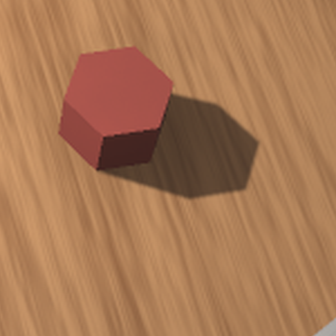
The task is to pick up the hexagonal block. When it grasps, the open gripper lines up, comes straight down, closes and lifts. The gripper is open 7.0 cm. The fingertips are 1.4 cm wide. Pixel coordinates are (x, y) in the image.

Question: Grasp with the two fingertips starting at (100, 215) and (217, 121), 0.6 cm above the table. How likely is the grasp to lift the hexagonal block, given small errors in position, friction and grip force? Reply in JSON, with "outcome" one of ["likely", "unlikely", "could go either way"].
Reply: {"outcome": "unlikely"}
